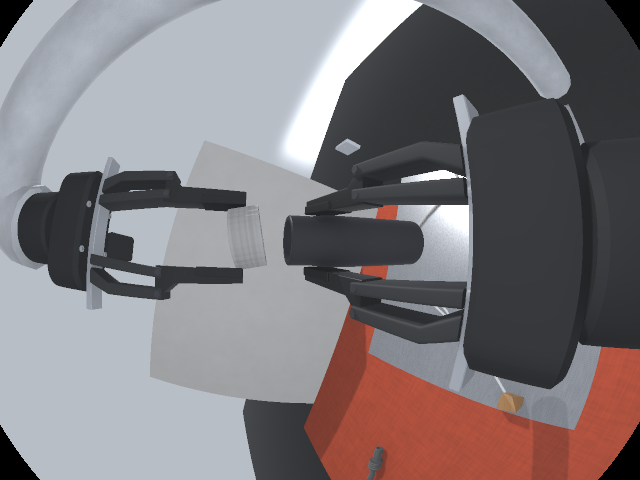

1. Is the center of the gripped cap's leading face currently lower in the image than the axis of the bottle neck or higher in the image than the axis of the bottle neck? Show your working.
Leading end at (262, 235), bottle neck at (287, 240)
Gap along the axis ≈ 19.0 mm
Pushed straight on, it lands at (287, 235)
Its miss has a component of 4.6 px up in the image
Scale that way ≈ 1.33 px/mm
Offset = 4.6 / 1.33 = 3.5 mm
Answer: higher
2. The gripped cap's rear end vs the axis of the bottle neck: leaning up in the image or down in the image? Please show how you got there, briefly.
Leading end at (262, 235)
20 mm back along its center line: (235, 239)
If it were straight, that would be at (235, 234)
The difference has a component of 4.8 px down in the image
At about 1.37 px/mm, that's 4.8 / 1.37 = 3.5 mm
Its rear end leans asin(3.5 / 20) = 10° that way, so its leading end points up in the image
Answer: down
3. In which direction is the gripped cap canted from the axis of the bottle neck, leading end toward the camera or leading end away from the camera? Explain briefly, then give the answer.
If it were straight, the gripped cap would be seen about 86° from end-on
It's seen about 91° from end-on
Its rear end leans 91 - 86 = 5° away from the camera, so its leading end points toward the camera
Answer: toward
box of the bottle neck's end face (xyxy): [283, 216, 292, 264]
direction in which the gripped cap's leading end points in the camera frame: [0.96, -0.15, 0.22]
